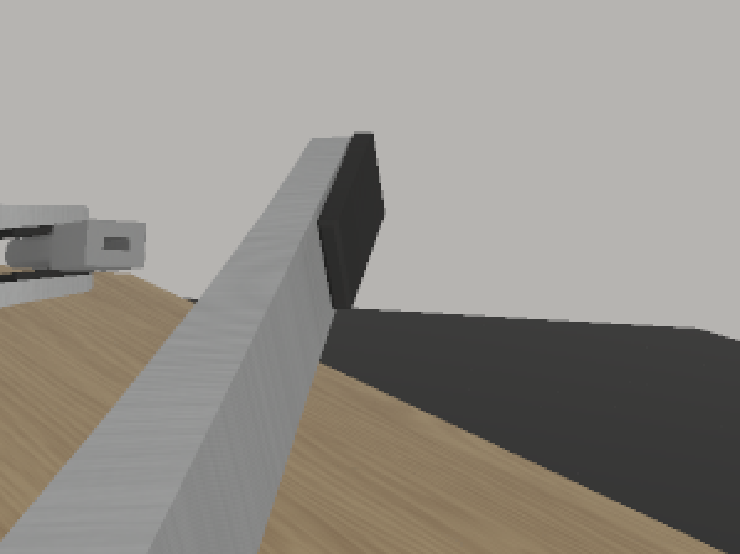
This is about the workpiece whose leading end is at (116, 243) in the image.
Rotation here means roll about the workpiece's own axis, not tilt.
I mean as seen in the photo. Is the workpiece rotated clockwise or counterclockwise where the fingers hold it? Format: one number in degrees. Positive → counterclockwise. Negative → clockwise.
-7.5
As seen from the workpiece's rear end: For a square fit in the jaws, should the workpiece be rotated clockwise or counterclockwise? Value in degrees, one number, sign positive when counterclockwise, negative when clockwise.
-7.5
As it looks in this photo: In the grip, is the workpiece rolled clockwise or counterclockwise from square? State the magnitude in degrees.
Clockwise, 7.5°
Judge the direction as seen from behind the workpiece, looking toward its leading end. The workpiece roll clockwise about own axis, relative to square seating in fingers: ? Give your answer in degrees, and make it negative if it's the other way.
-7.5
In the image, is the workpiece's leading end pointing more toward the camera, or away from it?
Toward
